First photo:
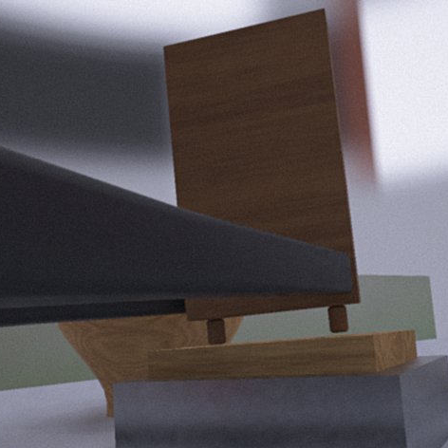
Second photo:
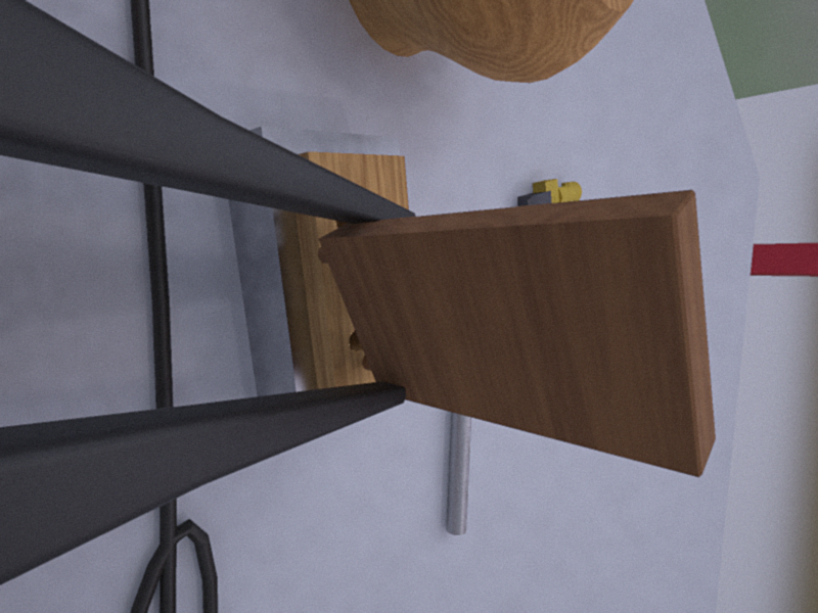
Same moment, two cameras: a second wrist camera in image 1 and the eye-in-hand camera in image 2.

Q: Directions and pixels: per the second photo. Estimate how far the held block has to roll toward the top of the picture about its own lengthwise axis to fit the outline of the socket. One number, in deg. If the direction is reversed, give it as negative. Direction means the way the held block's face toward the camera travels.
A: 18
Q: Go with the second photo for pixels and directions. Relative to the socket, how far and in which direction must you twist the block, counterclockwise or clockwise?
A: Twist it 18° clockwise.
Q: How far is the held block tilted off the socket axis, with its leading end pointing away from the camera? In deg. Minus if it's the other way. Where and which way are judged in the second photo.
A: 2
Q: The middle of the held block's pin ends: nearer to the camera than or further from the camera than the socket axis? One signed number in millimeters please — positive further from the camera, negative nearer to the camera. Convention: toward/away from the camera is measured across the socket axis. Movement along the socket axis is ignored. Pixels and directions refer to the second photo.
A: -2
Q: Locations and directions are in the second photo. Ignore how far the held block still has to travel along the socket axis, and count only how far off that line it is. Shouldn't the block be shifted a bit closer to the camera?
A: No
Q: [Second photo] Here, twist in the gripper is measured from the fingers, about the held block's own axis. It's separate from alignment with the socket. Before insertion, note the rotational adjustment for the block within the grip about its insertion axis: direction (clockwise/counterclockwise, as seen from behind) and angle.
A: Clockwise, 31°
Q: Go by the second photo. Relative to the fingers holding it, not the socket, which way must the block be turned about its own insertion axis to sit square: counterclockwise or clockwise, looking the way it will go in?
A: Clockwise
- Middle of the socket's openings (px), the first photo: (262, 342)
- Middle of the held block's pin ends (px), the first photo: (277, 338)
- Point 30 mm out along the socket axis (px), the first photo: (253, 225)
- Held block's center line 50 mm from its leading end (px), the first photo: (256, 135)
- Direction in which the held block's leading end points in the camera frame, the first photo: [0.10, 0.99, -0.09]
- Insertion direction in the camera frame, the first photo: [0.08, 0.99, -0.11]
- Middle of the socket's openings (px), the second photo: (352, 282)
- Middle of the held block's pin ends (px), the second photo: (346, 310)
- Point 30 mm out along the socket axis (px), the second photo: (449, 285)
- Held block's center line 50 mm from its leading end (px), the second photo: (530, 328)
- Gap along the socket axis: 1 mm
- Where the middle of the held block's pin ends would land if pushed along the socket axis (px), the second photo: (344, 310)
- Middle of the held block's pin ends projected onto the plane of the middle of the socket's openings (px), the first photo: (277, 341)
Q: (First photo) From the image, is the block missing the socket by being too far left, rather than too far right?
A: No
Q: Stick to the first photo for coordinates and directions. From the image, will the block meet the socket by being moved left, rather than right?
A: Yes
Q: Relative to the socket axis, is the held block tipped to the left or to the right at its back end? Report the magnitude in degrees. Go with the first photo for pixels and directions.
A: Left, 1°
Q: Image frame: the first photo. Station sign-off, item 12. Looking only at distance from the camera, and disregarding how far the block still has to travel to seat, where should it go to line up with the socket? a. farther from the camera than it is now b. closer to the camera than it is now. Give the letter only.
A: a
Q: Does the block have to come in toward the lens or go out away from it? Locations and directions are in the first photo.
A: out
